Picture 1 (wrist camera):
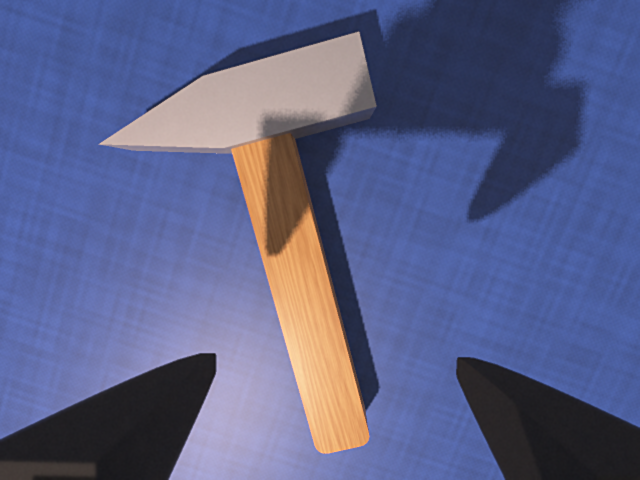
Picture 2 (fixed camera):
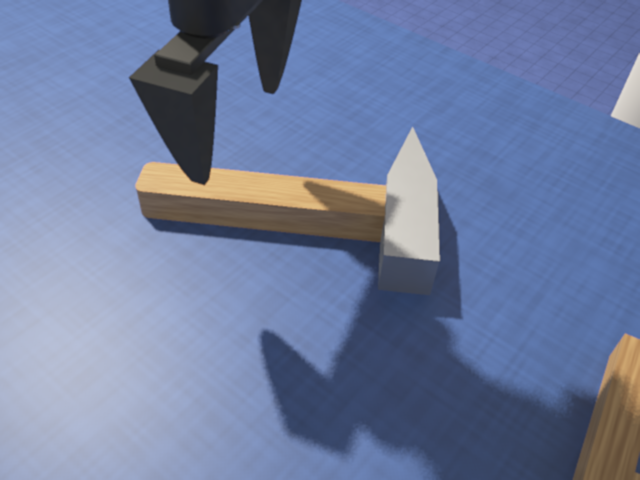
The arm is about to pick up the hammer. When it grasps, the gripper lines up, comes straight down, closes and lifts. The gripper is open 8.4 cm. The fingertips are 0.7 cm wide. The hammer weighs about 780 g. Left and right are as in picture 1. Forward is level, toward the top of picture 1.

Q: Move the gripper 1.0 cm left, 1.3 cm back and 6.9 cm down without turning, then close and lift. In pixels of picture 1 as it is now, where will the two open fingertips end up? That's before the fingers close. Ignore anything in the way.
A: (235, 328) and (394, 330)

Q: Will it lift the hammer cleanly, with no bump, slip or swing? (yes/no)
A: no
